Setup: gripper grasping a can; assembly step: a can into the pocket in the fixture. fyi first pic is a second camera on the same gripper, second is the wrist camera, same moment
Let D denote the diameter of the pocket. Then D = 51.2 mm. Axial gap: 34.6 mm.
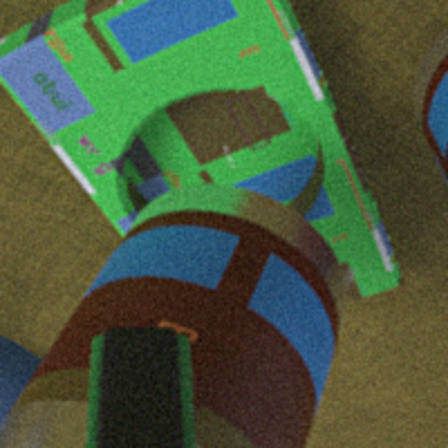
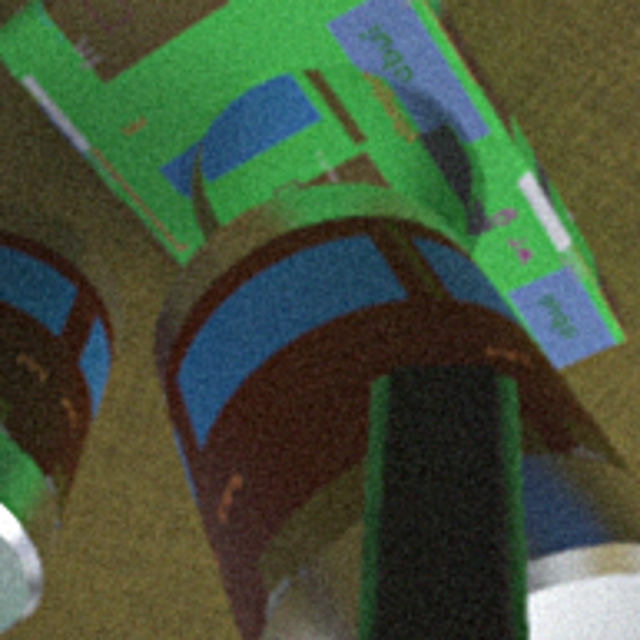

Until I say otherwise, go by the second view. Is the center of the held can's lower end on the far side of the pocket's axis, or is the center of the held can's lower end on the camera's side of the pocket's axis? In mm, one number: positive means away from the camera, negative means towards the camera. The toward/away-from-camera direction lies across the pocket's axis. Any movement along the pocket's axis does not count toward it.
0.2

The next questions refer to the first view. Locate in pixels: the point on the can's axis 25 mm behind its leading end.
[198, 357]

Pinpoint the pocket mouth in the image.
[225, 181]

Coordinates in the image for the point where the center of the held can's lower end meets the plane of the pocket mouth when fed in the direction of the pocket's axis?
[226, 180]

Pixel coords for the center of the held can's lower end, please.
[236, 275]

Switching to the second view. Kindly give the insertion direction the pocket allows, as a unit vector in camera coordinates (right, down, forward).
[-0.03, -0.72, 0.69]

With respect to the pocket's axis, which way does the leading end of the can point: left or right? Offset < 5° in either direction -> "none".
left

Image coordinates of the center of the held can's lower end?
[313, 323]

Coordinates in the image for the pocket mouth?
[331, 204]

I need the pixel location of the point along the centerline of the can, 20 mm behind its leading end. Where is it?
[356, 406]

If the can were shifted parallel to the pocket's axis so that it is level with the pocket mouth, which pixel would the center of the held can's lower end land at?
[330, 205]

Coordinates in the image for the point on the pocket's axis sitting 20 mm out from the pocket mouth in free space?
[321, 267]

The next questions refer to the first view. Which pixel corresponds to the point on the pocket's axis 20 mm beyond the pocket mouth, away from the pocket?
[231, 232]

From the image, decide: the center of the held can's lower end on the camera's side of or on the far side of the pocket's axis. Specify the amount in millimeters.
camera's side, 0.2 mm

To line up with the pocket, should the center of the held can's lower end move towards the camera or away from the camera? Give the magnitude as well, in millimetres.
away, 0.2 mm
